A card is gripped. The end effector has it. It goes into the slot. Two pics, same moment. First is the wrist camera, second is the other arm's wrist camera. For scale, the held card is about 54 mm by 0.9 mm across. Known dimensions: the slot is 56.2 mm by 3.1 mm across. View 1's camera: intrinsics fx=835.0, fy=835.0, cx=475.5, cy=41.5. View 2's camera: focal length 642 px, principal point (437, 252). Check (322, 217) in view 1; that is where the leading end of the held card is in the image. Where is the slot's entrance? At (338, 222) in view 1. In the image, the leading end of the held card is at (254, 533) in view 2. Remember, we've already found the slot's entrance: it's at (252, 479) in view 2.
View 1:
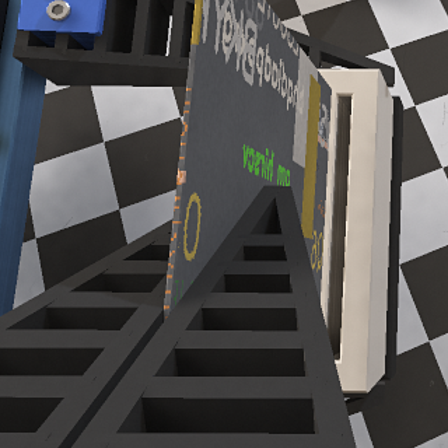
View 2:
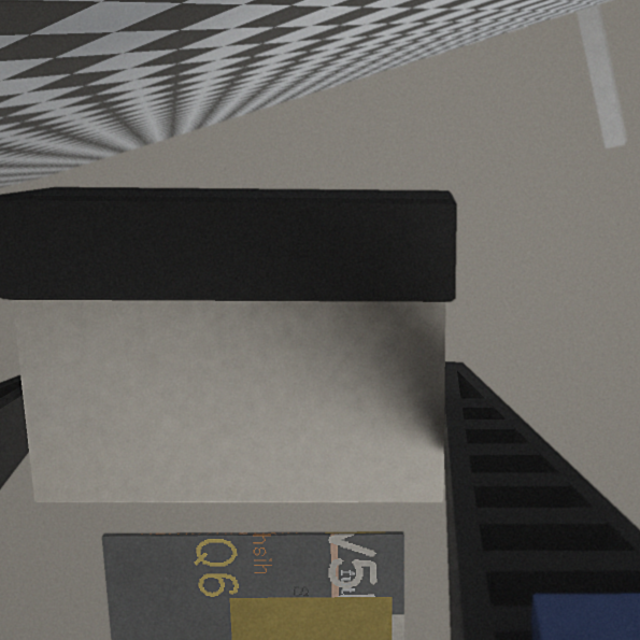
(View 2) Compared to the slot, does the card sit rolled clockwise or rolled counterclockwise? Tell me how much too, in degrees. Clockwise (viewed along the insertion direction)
0°

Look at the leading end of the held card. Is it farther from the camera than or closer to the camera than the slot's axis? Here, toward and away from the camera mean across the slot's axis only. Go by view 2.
closer
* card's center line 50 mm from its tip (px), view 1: (264, 193)
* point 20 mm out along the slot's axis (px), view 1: (322, 216)
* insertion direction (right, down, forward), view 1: [-0.01, 0.27, 0.96]
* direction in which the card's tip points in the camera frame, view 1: [0.00, 0.27, 0.96]
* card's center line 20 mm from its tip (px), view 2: (258, 631)
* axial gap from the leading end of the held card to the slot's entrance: 9.4 mm
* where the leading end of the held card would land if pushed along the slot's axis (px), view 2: (252, 485)
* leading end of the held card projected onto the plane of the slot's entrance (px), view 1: (330, 220)
